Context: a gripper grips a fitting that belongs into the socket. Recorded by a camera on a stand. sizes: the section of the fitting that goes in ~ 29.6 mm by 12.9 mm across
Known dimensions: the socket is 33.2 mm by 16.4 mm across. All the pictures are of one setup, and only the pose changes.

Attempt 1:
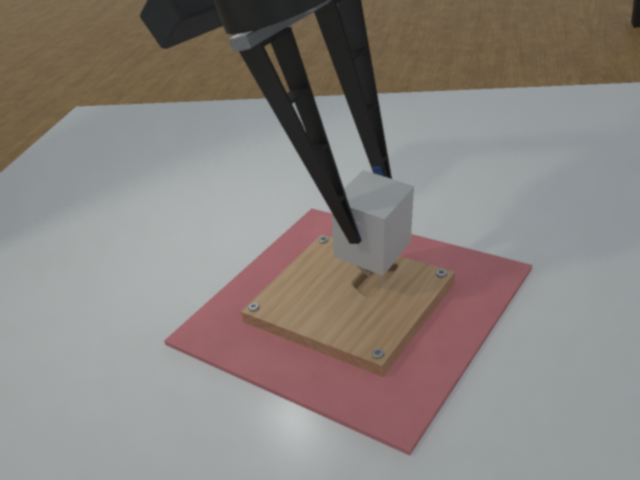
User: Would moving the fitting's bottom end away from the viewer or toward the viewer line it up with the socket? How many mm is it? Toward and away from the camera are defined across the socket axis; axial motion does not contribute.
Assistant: away, 0.1 mm
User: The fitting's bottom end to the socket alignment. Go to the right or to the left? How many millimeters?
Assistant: left, 0.6 mm
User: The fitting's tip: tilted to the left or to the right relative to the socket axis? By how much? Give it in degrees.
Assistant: left, 6°
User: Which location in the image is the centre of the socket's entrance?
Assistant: [373, 276]

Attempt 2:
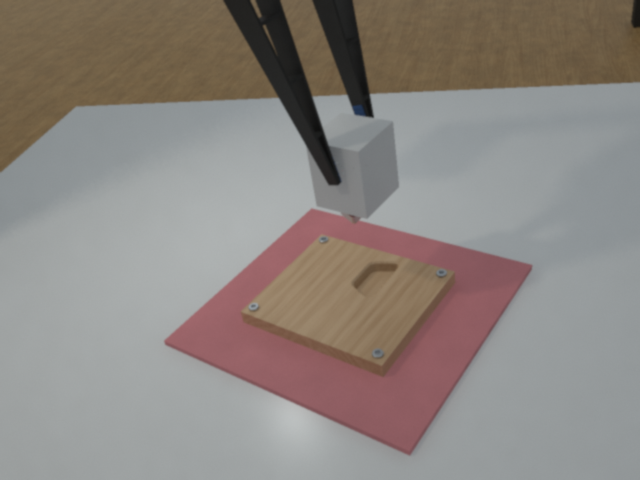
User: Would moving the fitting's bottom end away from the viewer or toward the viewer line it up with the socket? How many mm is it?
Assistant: away, 2.2 mm
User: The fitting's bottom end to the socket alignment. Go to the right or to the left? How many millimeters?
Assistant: right, 2.6 mm
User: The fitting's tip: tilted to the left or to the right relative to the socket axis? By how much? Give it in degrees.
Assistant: 0°
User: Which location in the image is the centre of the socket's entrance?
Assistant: [373, 276]

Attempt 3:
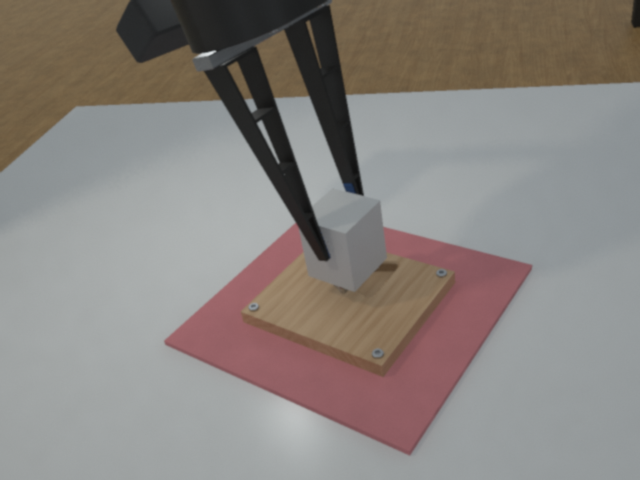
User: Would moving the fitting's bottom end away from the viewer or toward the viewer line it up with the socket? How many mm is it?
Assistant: away, 6.4 mm
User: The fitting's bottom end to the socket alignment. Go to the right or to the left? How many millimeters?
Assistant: right, 13.6 mm
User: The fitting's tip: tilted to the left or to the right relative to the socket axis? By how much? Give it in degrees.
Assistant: 0°
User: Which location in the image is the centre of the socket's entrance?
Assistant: [373, 276]

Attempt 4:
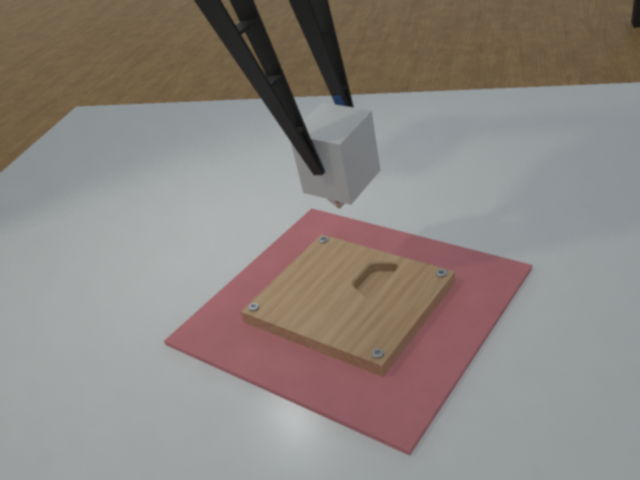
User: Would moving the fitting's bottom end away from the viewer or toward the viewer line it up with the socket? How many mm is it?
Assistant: toward, 20.4 mm
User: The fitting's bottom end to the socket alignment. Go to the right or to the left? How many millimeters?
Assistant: right, 10.0 mm
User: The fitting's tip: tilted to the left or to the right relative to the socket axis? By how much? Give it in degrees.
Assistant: right, 2°
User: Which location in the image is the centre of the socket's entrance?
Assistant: [373, 276]

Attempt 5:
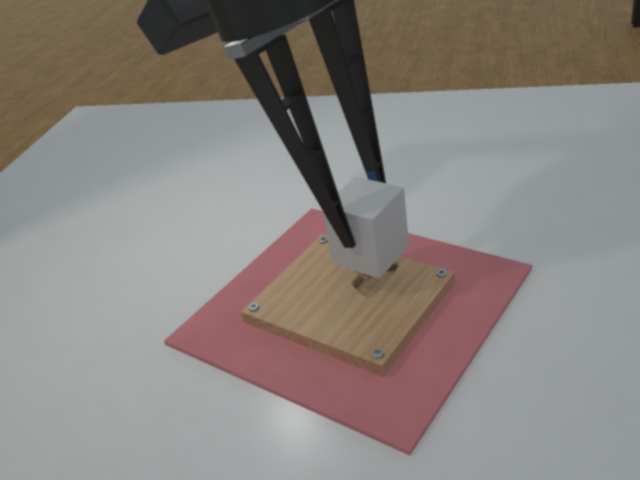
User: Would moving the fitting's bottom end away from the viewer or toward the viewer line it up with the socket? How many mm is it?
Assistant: 0.0 mm
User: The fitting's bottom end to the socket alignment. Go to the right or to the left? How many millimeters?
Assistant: 0.0 mm
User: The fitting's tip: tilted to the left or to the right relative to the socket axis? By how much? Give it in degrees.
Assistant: 0°
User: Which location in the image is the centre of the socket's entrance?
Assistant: [373, 276]

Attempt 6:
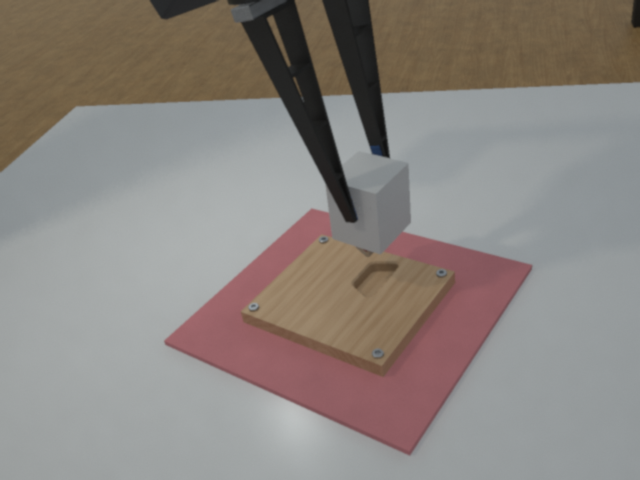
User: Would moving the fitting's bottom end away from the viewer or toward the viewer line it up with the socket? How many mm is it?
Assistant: toward, 3.3 mm
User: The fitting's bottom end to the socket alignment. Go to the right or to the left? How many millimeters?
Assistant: left, 2.1 mm
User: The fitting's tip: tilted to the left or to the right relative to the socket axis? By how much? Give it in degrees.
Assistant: left, 2°
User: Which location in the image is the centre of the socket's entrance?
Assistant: [373, 276]
